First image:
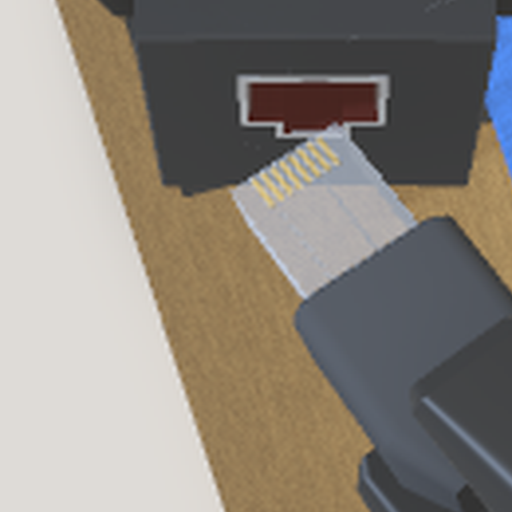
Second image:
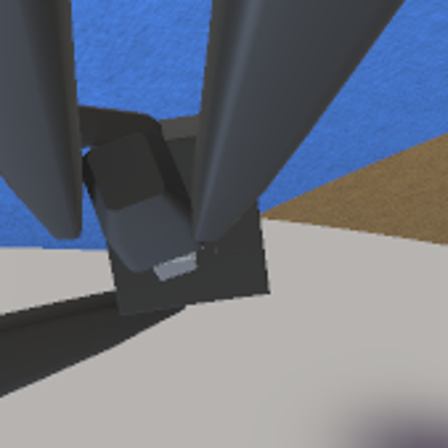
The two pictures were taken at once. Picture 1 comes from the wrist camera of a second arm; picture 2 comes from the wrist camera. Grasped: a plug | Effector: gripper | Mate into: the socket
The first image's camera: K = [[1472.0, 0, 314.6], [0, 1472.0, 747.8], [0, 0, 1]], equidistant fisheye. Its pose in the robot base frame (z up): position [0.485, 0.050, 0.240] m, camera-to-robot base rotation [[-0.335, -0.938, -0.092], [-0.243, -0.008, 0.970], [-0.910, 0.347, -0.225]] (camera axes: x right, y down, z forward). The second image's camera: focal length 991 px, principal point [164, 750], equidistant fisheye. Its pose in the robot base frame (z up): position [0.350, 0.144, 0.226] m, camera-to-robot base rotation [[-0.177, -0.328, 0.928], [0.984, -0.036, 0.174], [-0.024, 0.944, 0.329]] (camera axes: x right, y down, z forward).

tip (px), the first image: [290, 172]
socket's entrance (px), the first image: [313, 101]
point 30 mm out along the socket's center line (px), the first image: [312, 394]
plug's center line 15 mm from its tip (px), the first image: [379, 287]
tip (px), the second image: [168, 246]
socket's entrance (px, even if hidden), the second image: [165, 227]
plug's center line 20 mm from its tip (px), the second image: [147, 208]
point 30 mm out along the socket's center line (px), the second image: [172, 262]
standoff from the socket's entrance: 7.9 mm
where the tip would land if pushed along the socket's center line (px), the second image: [167, 237]
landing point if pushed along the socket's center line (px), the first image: [291, 101]
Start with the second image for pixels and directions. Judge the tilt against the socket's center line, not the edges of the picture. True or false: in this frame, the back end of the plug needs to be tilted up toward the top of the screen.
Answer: False
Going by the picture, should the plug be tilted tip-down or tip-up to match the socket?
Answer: tip-up
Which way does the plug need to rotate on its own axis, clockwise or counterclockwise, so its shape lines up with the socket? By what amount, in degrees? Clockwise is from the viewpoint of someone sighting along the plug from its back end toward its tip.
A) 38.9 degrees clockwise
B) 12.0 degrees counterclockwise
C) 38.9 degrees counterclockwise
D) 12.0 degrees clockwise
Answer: D
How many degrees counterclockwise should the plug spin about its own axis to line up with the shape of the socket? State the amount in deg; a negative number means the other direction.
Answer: -12.0
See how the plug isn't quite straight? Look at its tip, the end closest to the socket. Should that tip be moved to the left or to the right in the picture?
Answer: Left
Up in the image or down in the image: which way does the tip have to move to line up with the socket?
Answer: up
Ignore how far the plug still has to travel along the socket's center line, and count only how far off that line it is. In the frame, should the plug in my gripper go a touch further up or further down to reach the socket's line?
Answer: up
